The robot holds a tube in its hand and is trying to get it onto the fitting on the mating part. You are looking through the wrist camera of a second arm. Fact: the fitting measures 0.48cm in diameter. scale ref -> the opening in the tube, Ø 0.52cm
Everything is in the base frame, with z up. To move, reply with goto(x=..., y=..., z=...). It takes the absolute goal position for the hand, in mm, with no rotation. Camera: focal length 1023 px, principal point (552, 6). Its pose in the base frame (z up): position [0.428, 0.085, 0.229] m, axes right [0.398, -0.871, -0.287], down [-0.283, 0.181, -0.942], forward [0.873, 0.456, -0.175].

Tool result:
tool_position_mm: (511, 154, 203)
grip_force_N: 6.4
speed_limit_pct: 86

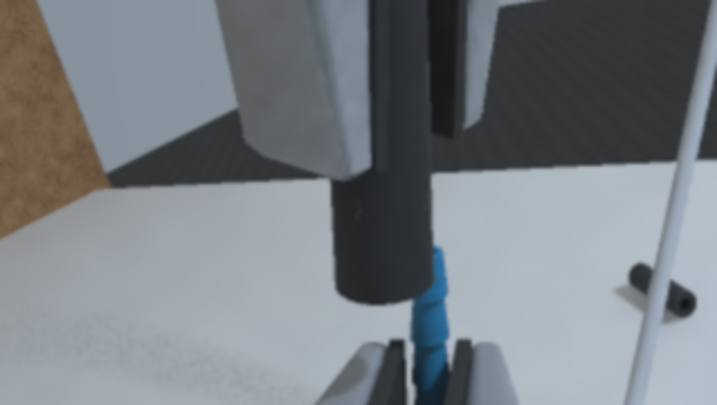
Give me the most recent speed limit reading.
86%
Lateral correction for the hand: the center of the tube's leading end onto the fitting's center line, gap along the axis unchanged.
goto(x=520, y=154, z=202)
